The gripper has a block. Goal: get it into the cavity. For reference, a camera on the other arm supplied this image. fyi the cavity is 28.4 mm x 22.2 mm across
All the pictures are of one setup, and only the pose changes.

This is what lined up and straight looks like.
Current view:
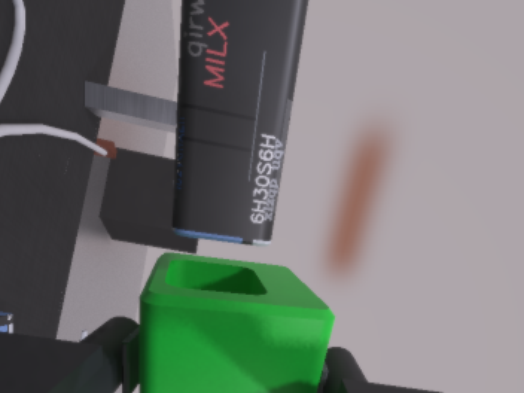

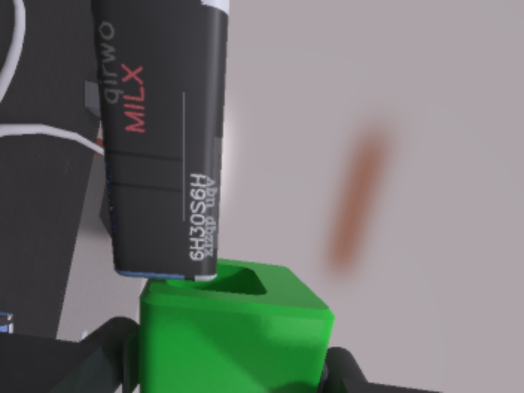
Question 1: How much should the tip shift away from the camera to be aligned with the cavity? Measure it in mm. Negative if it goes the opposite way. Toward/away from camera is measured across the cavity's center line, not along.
2

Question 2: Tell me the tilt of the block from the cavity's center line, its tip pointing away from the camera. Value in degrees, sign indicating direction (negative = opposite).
2
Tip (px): (170, 263)
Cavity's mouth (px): (215, 275)

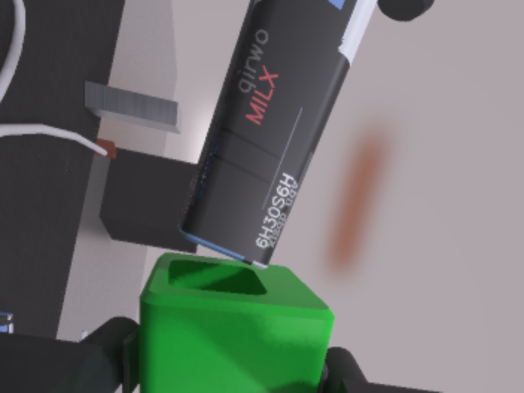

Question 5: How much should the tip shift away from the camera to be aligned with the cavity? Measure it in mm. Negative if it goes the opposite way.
-3

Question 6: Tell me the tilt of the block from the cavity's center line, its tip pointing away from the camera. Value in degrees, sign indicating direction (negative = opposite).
-5
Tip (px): (218, 248)
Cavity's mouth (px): (215, 275)

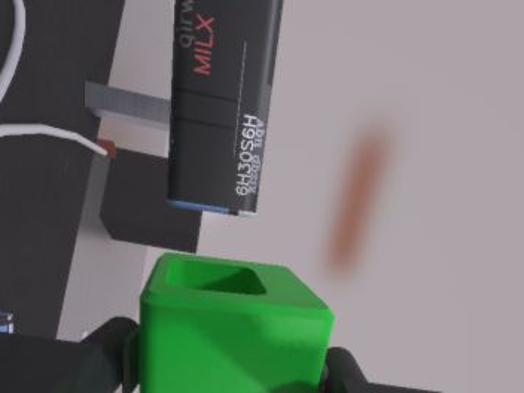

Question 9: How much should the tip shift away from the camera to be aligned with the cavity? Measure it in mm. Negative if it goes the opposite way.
-12

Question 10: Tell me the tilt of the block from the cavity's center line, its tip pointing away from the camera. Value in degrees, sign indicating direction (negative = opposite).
-2
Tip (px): (211, 210)
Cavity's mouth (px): (215, 275)

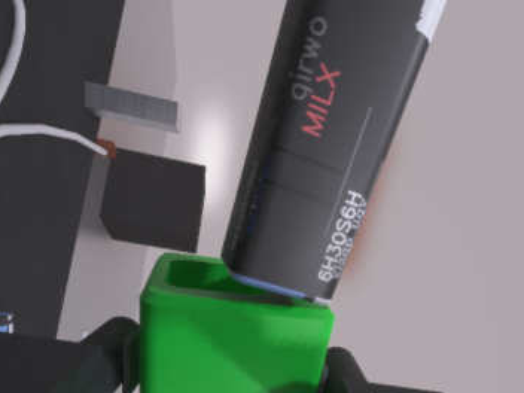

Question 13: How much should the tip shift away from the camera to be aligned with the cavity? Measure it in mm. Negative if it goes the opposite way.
11

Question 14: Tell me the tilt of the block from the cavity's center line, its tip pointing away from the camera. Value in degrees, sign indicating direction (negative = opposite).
-4
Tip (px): (269, 279)
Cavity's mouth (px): (215, 275)

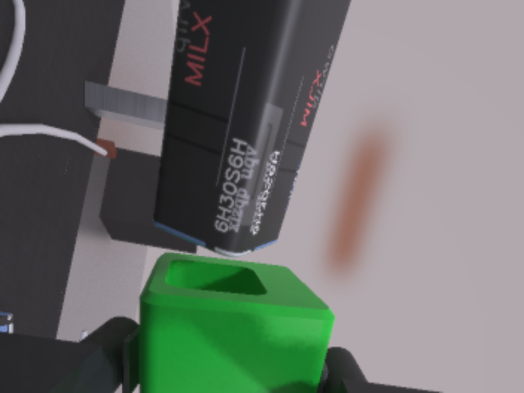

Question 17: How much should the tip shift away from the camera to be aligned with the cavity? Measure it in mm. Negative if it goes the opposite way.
2

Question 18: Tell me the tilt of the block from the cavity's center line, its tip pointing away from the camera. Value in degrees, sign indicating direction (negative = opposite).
8
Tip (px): (220, 234)
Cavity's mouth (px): (215, 275)

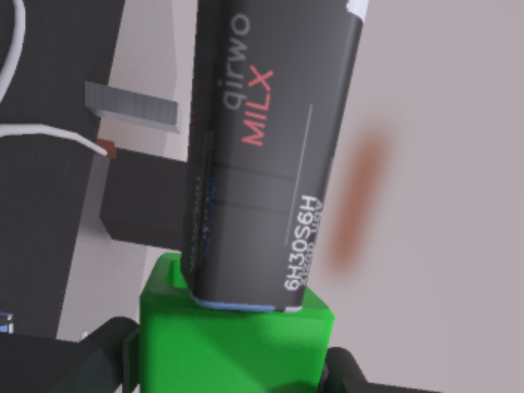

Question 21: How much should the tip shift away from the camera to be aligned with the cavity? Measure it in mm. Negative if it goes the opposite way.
15

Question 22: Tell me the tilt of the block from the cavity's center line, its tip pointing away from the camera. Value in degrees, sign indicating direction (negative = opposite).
0
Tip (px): (235, 289)
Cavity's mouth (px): (215, 275)

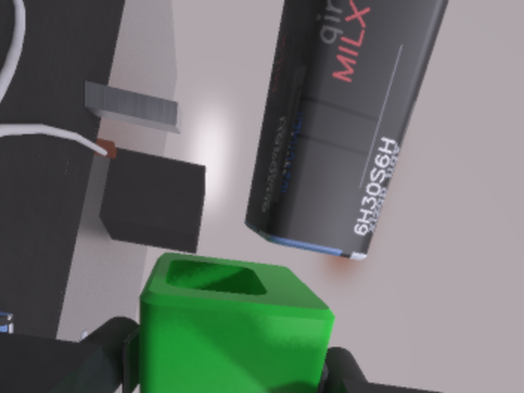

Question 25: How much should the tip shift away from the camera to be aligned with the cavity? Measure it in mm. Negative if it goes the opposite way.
8

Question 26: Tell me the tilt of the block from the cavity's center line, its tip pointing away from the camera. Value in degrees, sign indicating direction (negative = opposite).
-1
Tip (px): (298, 241)
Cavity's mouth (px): (215, 275)
